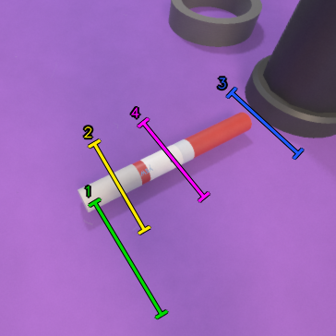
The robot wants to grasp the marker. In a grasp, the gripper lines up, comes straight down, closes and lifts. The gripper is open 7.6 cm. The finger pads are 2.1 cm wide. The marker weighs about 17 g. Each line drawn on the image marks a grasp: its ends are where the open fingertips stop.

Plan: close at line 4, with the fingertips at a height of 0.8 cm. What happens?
It's held firmly, and lifts cleanly.
